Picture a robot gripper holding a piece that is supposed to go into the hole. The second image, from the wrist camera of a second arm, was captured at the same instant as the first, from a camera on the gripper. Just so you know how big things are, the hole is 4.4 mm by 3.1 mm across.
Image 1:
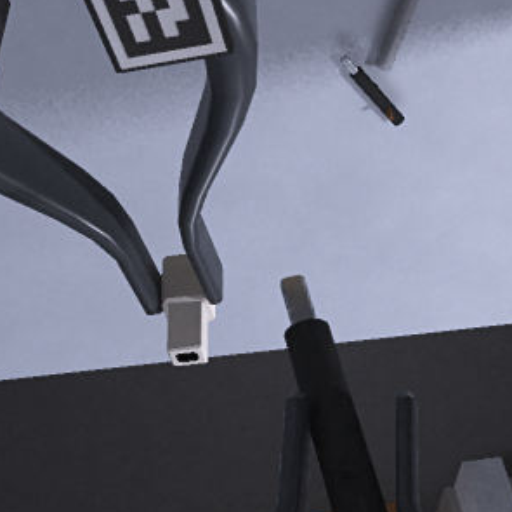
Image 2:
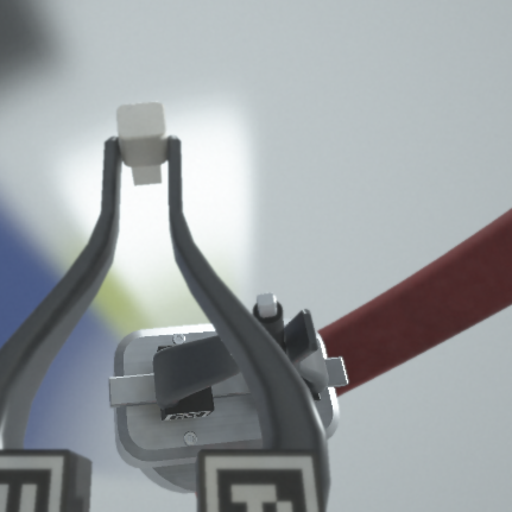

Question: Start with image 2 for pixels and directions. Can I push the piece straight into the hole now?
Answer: Not yet. Tilt the piece's rear end 9 degrees left and 2 degrees closer to the camera, pivoting on its leading end. Shift the piece 29.8 mm left and 24.0 mm farther from the camera. Then guide it straight in.
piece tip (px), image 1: (292, 281)
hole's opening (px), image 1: (187, 357)
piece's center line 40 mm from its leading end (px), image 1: (353, 491)
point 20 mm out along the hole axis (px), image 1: (185, 444)
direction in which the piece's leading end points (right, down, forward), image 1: [-0.28, -0.81, 0.52]
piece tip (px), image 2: (265, 299)
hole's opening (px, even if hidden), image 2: (147, 175)
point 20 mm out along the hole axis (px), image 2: (151, 210)
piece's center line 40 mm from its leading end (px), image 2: (271, 336)
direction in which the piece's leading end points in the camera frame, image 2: [-0.20, -0.48, -0.85]
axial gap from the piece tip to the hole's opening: 9.2 mm
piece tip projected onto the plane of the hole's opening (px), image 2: (271, 286)
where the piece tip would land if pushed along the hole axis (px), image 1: (289, 240)
